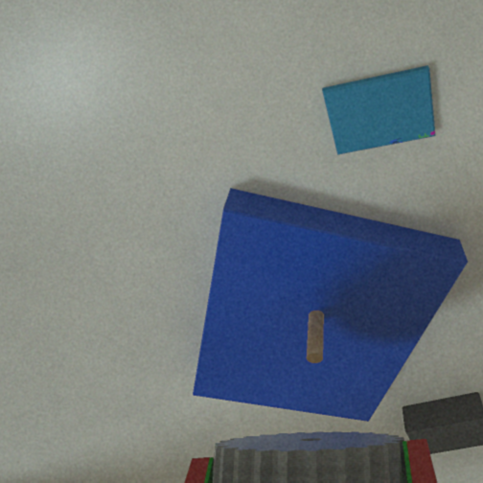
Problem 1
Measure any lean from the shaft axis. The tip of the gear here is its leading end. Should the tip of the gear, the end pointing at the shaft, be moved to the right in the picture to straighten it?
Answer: Yes
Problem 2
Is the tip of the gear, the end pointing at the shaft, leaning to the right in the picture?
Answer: No
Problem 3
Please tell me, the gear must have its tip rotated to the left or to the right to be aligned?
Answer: To the right.
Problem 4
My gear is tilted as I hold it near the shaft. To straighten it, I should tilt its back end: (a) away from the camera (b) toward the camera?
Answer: b
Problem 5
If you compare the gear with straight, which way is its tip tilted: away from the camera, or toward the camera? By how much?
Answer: Toward the camera, 31 degrees
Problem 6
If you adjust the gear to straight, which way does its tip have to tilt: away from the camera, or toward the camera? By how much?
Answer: Away from the camera, 31 degrees
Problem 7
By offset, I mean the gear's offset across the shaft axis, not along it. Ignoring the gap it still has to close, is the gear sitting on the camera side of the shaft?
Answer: Yes
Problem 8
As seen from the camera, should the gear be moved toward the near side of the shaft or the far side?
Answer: far
